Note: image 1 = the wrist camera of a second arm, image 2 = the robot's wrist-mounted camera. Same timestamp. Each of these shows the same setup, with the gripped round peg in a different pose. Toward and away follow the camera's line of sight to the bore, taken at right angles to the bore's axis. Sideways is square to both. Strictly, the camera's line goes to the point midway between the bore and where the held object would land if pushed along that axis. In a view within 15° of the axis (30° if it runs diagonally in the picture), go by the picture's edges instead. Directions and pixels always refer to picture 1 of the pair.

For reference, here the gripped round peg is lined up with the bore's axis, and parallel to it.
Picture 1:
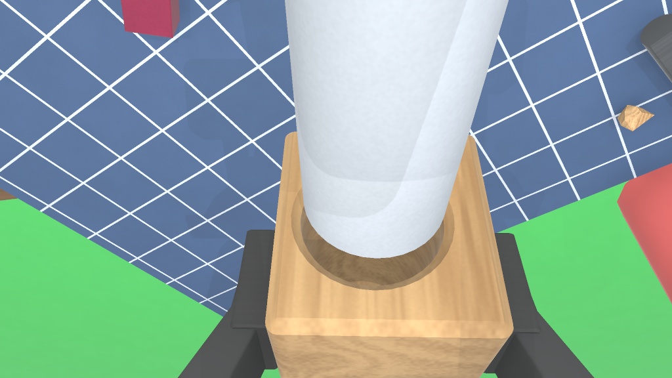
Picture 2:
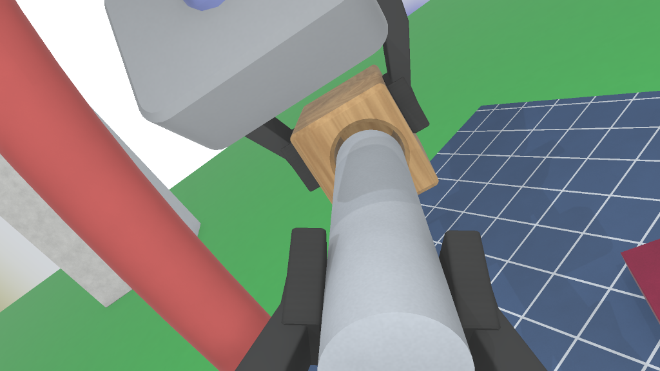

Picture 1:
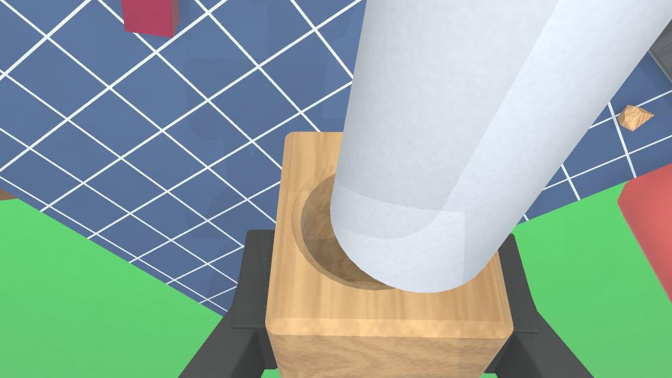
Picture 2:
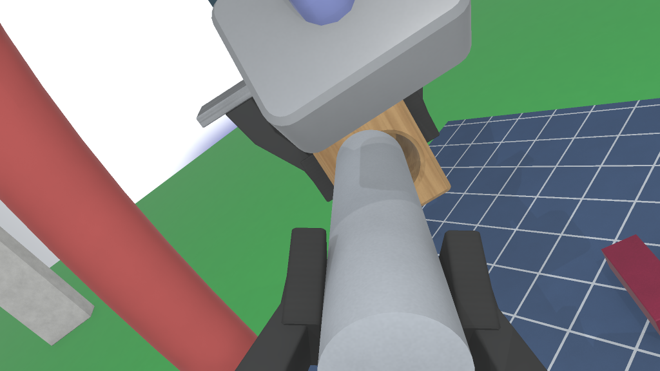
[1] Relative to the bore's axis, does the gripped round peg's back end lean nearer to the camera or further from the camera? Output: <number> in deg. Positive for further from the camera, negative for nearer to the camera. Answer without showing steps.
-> 0
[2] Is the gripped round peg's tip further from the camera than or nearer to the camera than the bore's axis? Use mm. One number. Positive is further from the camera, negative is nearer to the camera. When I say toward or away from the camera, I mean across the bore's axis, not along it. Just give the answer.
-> -11
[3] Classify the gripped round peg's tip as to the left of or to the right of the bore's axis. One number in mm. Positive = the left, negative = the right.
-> -8
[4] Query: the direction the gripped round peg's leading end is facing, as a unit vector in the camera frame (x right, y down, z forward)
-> [-0.11, 0.59, 0.80]

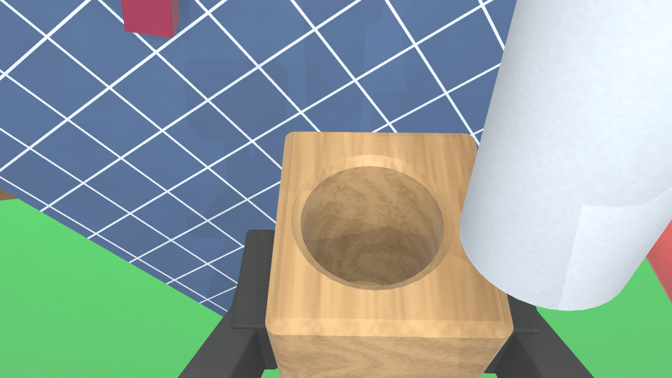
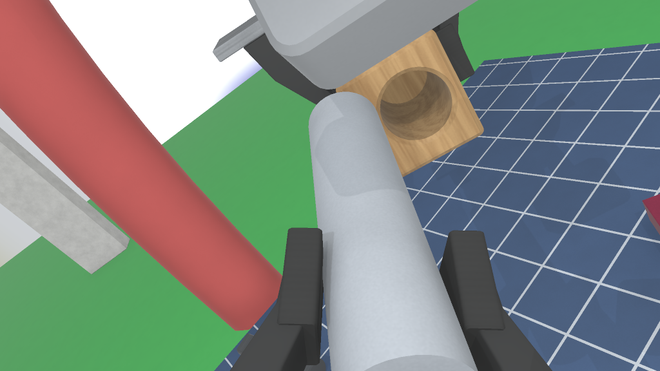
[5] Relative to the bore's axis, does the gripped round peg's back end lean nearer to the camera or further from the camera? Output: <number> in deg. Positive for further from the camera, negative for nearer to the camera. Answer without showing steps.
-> 8
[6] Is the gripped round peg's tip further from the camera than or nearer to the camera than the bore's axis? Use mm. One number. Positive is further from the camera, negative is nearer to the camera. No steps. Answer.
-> -3
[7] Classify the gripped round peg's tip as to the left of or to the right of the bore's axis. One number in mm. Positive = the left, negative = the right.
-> -33
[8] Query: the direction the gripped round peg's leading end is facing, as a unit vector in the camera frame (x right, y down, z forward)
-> [0.00, 0.71, 0.70]

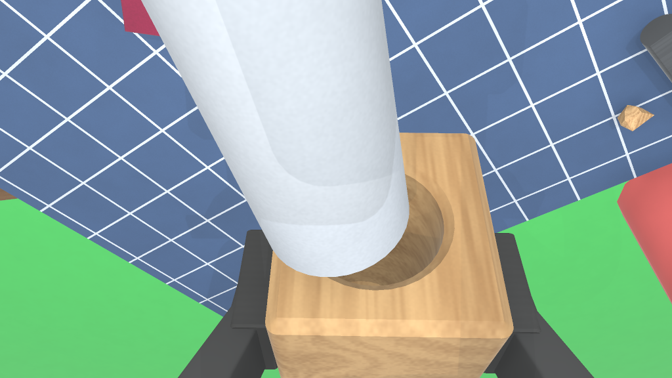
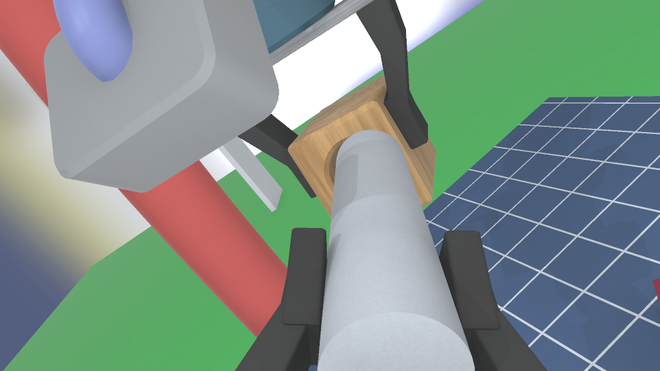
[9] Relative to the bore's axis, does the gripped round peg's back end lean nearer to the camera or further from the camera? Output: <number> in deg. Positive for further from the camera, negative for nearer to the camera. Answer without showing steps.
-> 2
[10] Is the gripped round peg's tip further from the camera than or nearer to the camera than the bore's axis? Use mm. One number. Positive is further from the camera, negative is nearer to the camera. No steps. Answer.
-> -5
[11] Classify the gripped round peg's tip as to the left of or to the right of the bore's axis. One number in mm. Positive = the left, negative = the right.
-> 8
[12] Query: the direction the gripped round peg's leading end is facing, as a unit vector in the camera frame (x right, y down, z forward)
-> [0.19, 0.63, 0.75]

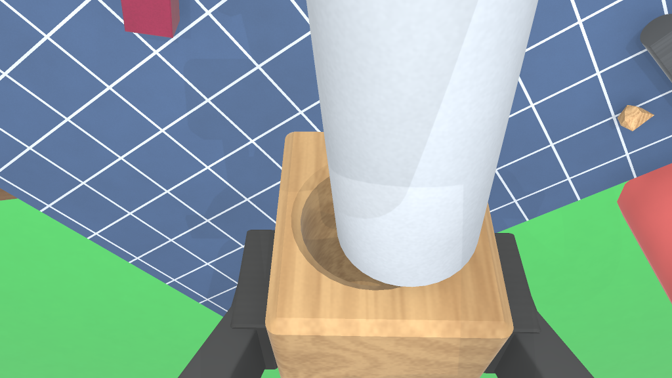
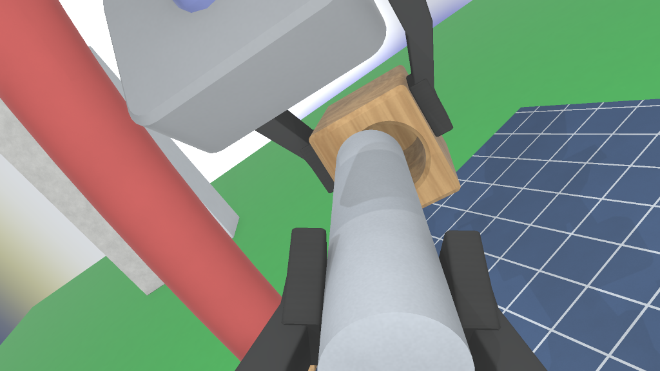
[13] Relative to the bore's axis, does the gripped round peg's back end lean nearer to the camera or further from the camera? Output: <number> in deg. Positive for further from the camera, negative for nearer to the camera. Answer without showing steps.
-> 2
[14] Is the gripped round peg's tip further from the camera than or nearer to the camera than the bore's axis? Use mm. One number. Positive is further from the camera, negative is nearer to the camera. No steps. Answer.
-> -3
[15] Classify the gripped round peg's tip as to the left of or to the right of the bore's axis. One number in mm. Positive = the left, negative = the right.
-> -8
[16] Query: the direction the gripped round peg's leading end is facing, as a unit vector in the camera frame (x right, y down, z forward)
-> [0.08, 0.64, 0.77]

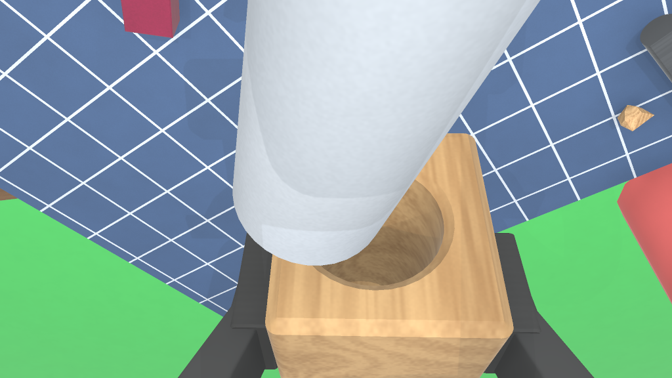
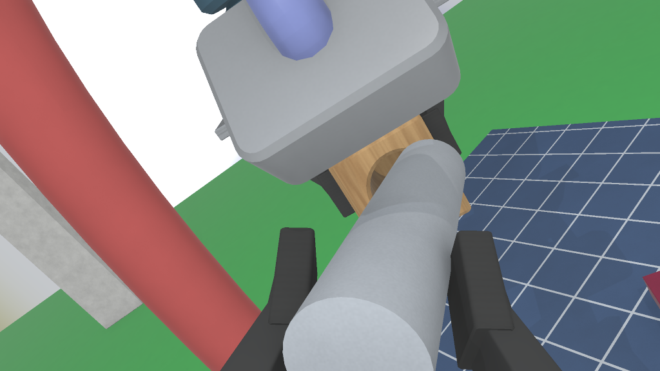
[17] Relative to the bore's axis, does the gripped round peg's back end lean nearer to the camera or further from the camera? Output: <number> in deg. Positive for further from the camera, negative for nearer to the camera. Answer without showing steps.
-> -8
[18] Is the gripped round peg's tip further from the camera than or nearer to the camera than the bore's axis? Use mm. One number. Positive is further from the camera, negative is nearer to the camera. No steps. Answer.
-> -5
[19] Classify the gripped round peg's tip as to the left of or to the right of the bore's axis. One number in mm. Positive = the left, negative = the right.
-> 13
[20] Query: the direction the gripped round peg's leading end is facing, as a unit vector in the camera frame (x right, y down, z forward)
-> [-0.21, 0.48, 0.85]
